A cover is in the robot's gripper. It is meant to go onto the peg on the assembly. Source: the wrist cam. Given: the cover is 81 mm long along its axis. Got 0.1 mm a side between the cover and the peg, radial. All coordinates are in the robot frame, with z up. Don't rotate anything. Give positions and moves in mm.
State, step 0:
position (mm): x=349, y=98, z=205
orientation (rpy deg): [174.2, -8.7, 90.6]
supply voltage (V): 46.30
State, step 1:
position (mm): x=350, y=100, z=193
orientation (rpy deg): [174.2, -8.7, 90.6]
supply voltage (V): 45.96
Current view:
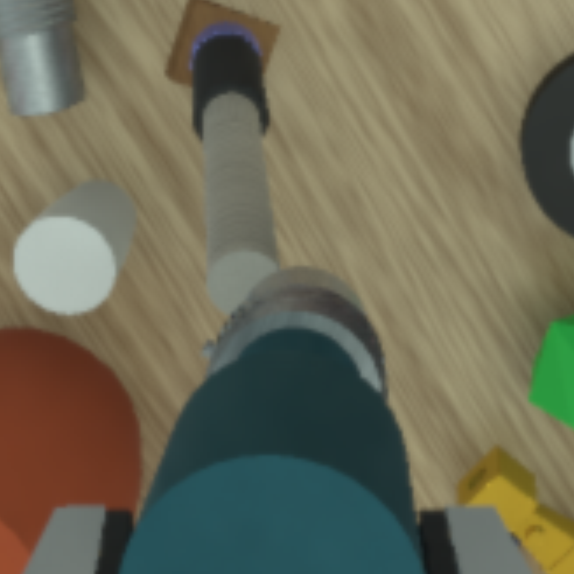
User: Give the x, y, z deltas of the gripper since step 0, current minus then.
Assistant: x=1, y=2, z=-12
